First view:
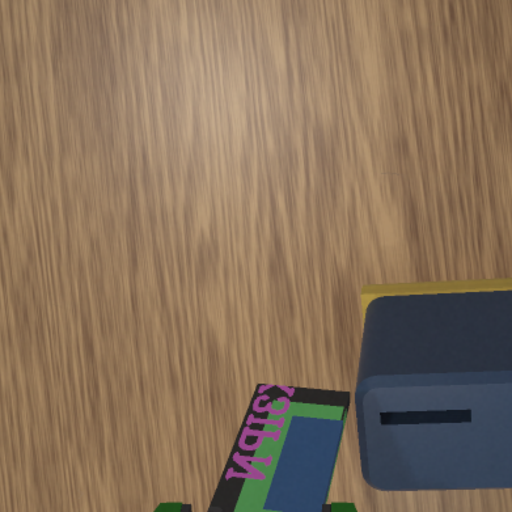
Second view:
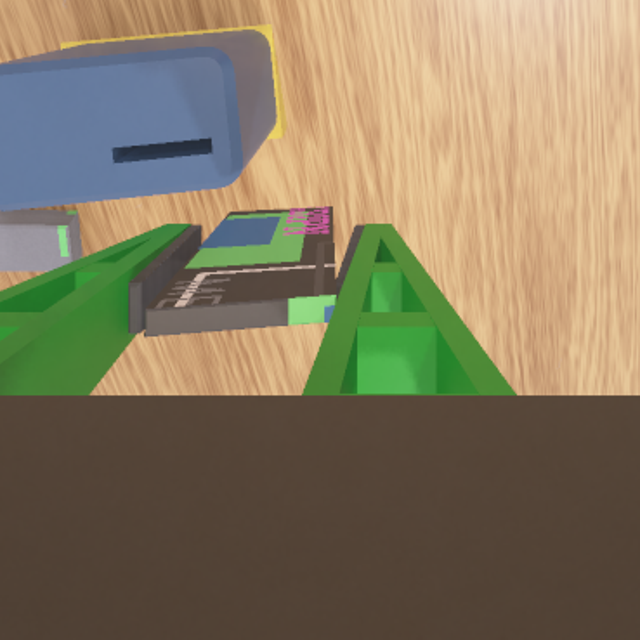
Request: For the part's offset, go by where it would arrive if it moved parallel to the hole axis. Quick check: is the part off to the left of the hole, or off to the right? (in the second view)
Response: It's off to the right.
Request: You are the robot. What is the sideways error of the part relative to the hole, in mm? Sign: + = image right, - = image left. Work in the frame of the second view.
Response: +24 mm
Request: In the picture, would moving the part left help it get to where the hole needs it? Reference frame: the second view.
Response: Yes
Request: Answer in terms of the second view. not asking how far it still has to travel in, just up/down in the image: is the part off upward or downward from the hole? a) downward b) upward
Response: a
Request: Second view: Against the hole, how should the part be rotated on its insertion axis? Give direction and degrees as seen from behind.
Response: Anticlockwise 5°
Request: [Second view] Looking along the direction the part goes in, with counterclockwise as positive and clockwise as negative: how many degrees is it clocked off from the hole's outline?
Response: -5°
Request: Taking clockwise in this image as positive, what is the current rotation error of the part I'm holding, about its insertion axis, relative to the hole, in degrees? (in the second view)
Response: +5°
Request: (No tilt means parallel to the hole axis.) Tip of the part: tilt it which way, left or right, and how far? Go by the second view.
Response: 5° to the right
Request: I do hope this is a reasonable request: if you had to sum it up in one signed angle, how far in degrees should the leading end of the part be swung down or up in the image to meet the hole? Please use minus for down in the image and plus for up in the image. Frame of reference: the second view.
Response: +11°
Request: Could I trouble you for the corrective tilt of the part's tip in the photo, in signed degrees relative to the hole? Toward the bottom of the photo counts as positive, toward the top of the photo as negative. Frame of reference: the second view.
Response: -11°
